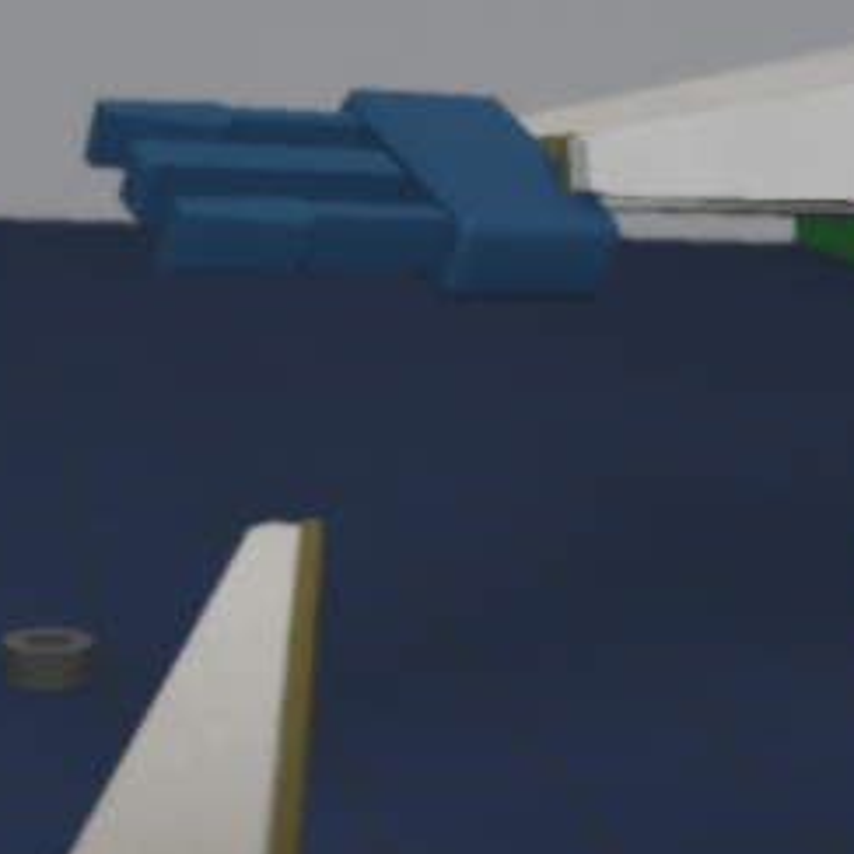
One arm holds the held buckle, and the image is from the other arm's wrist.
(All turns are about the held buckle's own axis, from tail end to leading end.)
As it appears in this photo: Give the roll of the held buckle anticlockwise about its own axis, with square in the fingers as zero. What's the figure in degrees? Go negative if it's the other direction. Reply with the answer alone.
-31
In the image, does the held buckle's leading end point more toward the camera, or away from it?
Toward
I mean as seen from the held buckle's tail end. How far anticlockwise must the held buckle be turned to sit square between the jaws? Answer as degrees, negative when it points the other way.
-31
